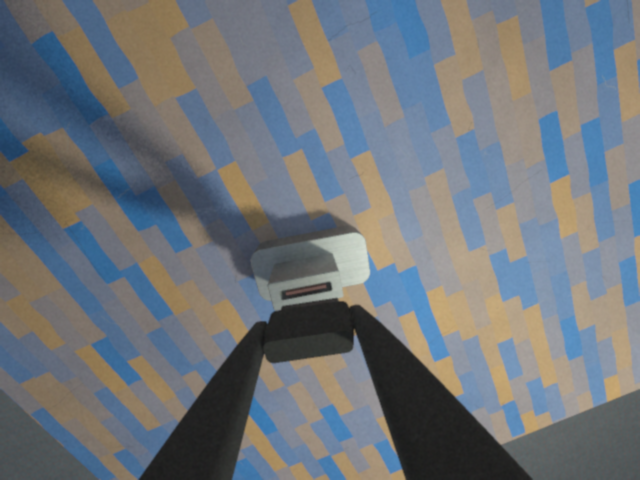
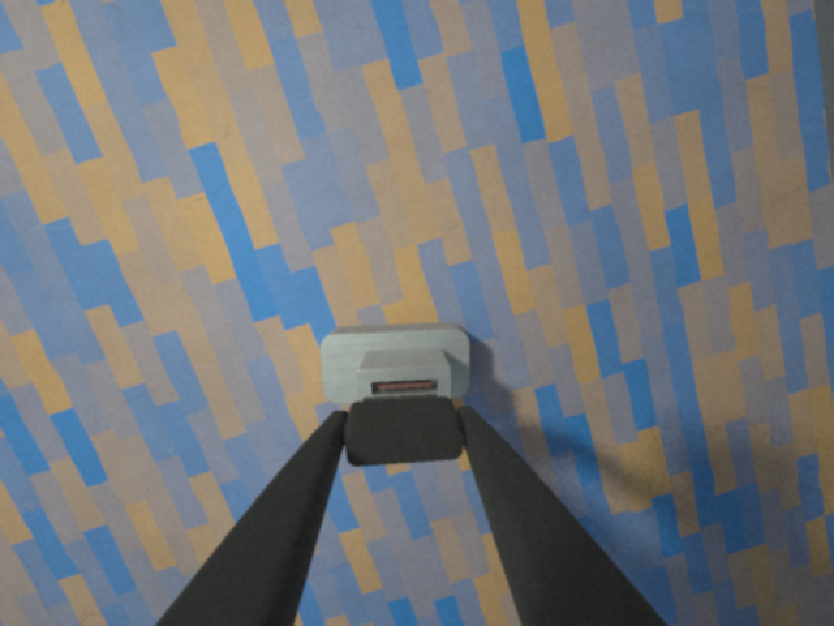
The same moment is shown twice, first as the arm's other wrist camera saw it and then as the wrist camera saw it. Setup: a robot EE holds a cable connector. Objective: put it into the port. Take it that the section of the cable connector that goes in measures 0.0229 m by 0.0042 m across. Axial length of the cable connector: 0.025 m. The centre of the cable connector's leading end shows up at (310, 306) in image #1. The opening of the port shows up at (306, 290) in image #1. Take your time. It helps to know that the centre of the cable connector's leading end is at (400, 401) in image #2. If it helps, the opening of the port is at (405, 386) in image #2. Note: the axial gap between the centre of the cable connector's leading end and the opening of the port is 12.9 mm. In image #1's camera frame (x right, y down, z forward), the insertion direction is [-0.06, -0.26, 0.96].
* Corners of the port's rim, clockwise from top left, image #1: (279, 291), (330, 281), (332, 290), (281, 300)
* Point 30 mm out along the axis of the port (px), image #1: (307, 332)
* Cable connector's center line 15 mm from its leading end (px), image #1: (309, 328)
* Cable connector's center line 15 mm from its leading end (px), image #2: (403, 426)
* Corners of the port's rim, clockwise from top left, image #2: (370, 382), (438, 378), (439, 391), (371, 395)
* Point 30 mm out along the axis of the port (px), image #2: (407, 430)
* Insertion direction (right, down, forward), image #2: [-0.05, -0.14, 0.99]
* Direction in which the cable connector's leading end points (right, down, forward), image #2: [-0.10, -0.16, 0.98]
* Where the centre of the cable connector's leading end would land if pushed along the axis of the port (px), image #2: (400, 386)
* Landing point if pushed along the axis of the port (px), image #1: (309, 291)
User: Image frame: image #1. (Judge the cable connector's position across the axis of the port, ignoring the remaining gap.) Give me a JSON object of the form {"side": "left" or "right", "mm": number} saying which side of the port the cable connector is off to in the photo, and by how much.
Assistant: {"side": "right", "mm": 1.6}
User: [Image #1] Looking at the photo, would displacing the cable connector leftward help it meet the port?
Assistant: Yes
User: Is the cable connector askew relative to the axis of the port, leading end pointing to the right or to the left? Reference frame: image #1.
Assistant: Right
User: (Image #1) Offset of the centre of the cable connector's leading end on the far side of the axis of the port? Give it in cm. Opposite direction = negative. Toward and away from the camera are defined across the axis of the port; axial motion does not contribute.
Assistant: 0.01
